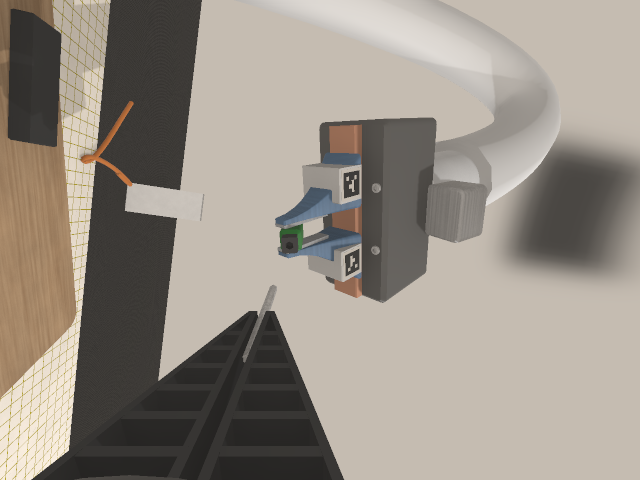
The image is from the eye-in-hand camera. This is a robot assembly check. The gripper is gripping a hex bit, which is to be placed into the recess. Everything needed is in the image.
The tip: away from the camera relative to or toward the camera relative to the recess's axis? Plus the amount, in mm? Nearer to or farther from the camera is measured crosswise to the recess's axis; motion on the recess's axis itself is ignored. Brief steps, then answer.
Tip at [273, 288], recess at [289, 245]
Gap along the axis ≈ 8.7 mm
Pushed straight in, it lands at [276, 278]
Its miss has a component of 35.5 px away from the camera
Scale that way ≈ 2.08 px/mm
Offset = 35.5 / 2.08 = 17.1 mm
Answer: Away, 17.1 mm
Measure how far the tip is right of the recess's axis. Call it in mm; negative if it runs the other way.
-1.7
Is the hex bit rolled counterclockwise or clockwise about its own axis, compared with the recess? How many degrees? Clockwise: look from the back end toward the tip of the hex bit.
Hard to tell from this view: probably between 25° clockwise and 8° counterclockwise. A closer look or another angle would help.
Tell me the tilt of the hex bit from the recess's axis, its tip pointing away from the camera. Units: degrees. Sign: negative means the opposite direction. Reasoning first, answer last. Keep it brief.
If it were straight, the hex bit would be seen about 29° from end-on
It's seen about 24° from end-on
Its back end leans 29 - 24 = 5° toward the camera, so its tip points away from the camera
Answer: 5
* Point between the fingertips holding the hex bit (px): [262, 320]
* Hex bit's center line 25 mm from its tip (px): [263, 316]
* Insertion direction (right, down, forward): [0.00, -0.33, 0.94]
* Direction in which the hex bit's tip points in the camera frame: [0.00, -0.24, 0.97]
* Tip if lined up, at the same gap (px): [287, 253]
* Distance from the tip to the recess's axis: 17.1 mm
